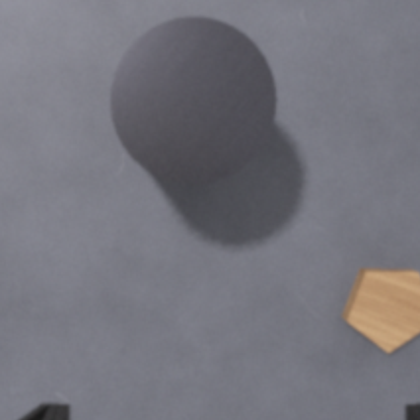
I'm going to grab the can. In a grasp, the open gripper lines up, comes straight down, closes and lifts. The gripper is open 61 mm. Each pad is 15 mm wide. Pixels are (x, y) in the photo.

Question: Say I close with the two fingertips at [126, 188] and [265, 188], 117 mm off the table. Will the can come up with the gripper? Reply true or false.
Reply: false
